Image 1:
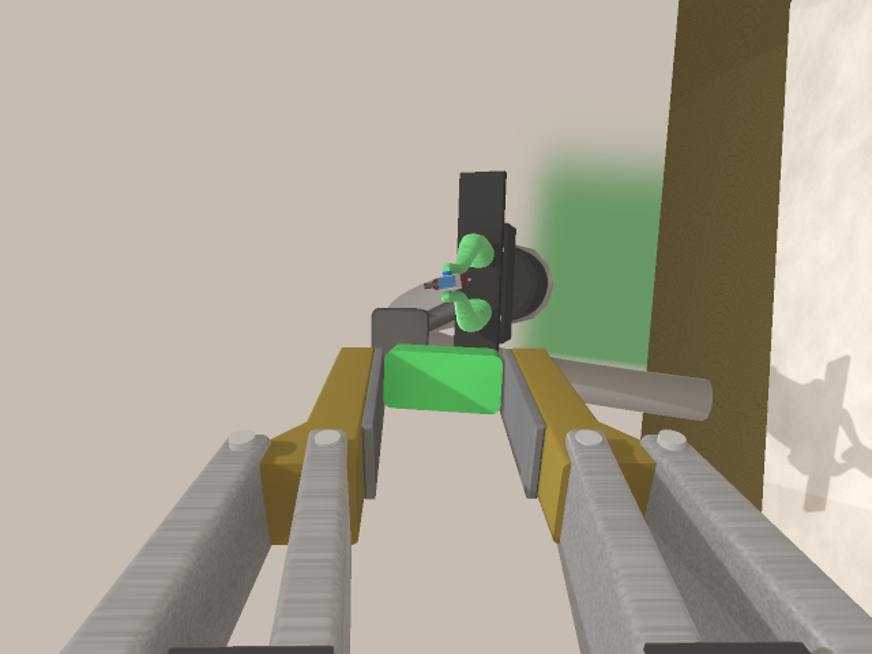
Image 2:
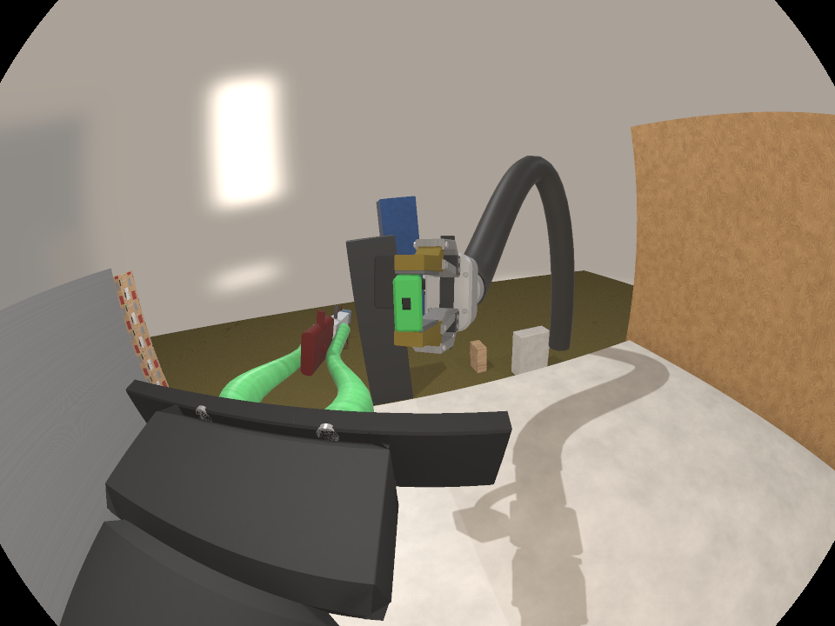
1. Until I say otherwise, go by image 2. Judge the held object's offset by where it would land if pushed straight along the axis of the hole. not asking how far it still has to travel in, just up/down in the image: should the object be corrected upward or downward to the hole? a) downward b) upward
a
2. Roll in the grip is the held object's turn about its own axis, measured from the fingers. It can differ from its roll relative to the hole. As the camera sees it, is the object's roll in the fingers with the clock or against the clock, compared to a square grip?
with the clock
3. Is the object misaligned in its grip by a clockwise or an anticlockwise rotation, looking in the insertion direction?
Clockwise
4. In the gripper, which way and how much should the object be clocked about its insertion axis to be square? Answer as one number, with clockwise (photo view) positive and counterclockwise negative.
-10°
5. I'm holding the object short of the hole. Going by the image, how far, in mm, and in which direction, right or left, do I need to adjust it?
26 mm, right
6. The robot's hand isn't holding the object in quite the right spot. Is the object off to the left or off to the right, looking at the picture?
It's off to the left.
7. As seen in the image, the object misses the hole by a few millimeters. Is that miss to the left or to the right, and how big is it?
To the left, 26 mm
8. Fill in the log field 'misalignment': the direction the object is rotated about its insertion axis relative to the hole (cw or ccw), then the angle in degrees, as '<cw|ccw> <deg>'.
cw 11
